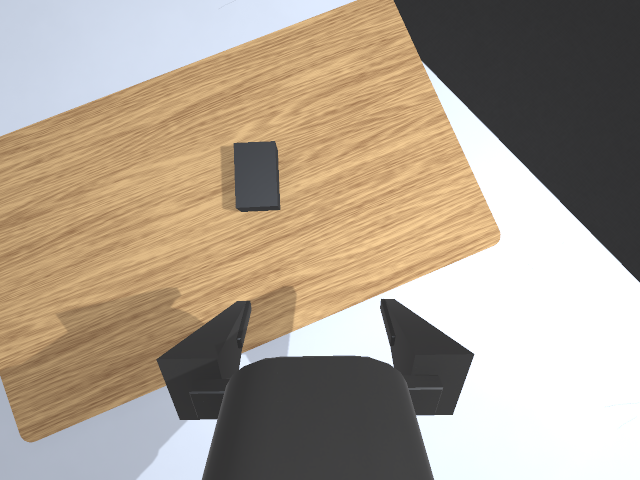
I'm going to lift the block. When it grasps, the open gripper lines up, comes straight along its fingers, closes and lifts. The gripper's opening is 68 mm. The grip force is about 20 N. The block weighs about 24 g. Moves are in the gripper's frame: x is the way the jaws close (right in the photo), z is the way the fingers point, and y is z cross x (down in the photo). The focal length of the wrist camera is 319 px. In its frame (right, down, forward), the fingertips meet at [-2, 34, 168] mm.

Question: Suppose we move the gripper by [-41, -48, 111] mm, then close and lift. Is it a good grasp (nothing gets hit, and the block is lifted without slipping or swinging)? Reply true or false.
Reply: true

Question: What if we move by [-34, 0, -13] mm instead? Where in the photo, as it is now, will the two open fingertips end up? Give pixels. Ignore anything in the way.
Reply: [177, 323] and [316, 321]

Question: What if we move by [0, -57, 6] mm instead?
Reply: [239, 199] and [389, 198]

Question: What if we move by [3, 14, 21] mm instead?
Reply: [265, 299] and [377, 297]

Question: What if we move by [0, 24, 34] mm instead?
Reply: [263, 297] and [367, 296]
